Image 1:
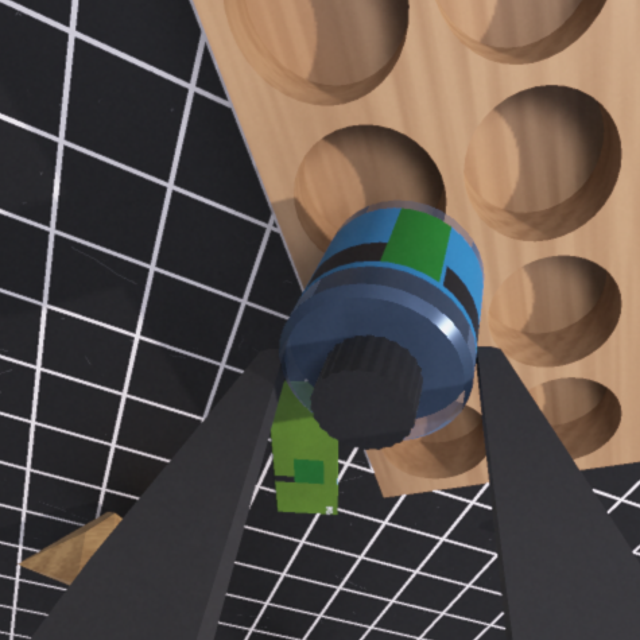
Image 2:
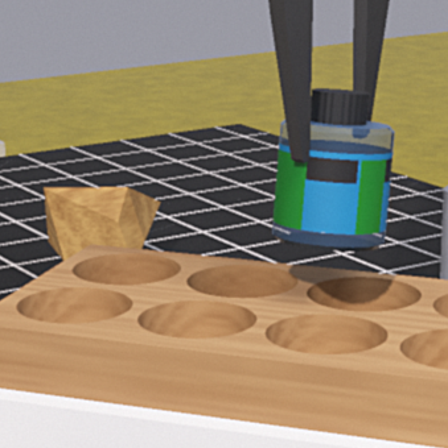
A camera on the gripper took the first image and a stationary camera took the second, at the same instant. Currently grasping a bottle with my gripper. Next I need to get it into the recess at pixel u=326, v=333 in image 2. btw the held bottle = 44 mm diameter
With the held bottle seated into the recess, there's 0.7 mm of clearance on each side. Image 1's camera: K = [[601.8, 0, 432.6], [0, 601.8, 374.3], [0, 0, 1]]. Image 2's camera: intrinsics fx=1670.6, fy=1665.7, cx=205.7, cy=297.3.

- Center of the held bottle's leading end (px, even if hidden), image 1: (406, 272)
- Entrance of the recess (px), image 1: (542, 169)
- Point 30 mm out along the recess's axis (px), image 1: (560, 213)
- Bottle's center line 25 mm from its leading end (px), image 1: (391, 321)
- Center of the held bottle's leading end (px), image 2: (327, 241)
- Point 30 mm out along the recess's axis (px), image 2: (327, 255)
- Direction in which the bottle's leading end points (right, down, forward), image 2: [-0.07, 0.98, 0.20]
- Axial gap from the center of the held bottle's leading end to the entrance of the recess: 22.5 mm
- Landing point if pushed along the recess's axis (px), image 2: (326, 296)
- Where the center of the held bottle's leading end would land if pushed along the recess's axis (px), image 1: (407, 236)

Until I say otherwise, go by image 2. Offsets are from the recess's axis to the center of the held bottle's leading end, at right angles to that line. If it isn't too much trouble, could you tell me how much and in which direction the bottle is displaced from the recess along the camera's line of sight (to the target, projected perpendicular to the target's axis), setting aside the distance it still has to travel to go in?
44.6 mm away from the camera

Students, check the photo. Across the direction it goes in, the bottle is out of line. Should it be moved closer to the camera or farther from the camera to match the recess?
Closer

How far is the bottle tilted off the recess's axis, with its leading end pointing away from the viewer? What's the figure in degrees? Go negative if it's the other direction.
-7

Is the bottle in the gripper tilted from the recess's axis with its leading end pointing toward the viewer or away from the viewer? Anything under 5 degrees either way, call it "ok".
Toward

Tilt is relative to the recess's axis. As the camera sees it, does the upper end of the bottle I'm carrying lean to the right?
Yes

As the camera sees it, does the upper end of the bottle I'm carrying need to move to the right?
No

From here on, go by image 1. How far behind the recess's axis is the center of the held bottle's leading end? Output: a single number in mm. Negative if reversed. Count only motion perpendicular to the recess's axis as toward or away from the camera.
12.8
